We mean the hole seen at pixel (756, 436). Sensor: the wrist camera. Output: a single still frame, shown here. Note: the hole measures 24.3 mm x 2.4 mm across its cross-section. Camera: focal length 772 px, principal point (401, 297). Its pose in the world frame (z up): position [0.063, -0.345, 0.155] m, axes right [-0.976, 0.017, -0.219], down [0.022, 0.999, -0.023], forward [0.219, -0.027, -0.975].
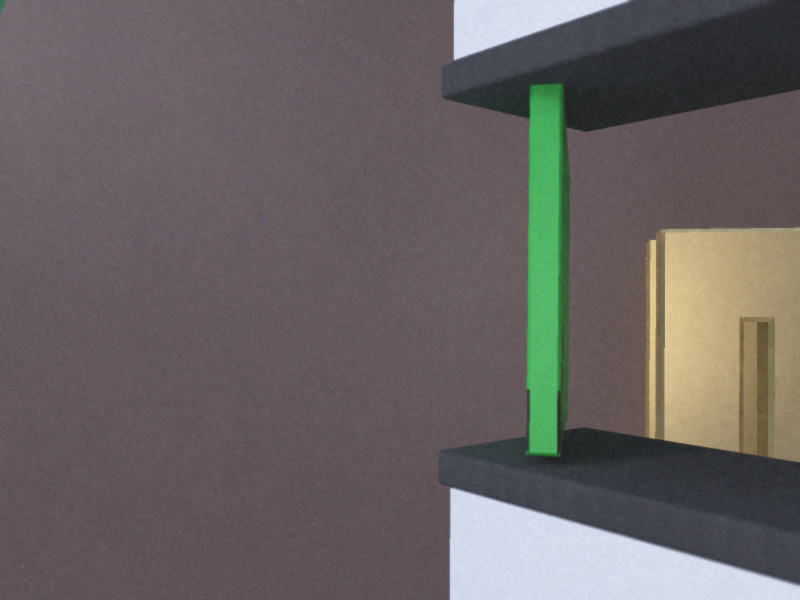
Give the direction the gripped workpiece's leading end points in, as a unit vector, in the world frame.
[-0.01, 0.03, -1.00]
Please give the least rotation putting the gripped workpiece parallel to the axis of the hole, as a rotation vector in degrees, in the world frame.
[-2, 0, 0]
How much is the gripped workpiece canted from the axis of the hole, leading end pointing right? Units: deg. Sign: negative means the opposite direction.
1
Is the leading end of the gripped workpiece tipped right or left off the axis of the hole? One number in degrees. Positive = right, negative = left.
1
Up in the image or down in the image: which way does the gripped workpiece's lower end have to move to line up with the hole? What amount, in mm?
down, 15.1 mm
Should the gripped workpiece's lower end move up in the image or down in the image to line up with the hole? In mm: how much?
down, 15.1 mm
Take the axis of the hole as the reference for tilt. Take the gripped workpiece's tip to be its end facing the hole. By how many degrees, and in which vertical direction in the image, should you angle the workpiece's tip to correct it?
2° up
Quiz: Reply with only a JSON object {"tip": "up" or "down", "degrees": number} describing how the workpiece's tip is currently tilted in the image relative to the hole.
{"tip": "down", "degrees": 2}
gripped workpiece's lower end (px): (559, 294)
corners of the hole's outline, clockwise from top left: (744, 321), (769, 322), (768, 551), (744, 550)
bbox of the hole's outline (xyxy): [744, 321, 769, 551]
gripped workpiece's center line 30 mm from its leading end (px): (546, 269)
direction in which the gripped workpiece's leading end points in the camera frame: [0.23, 0.05, 0.97]
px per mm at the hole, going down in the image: 9.4
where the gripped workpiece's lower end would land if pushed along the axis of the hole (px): (560, 295)
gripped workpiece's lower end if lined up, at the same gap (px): (772, 446)
